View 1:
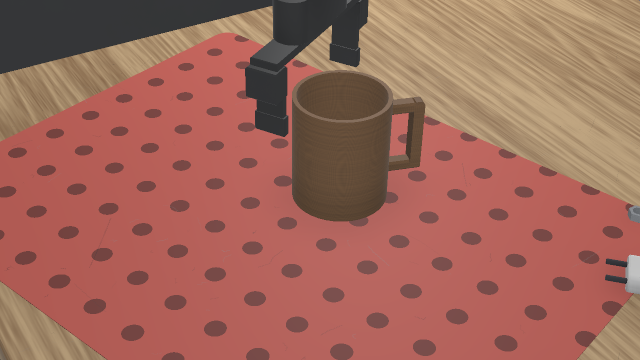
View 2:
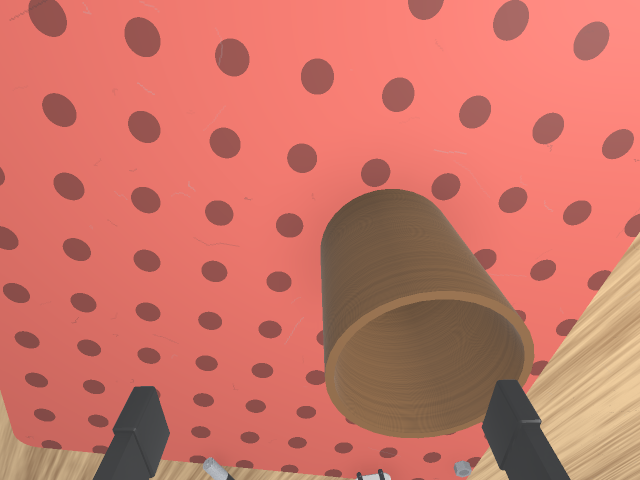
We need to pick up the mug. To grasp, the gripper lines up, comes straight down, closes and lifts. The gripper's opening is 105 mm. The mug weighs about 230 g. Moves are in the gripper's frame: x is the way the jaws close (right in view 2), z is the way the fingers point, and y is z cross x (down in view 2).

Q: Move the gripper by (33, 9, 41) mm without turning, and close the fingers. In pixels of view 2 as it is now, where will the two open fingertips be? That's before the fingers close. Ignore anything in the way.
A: (278, 339) and (518, 335)

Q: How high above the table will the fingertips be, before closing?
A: 72 mm

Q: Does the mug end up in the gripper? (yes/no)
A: yes

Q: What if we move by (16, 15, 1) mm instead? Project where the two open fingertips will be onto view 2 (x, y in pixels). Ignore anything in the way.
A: (221, 434) and (524, 428)
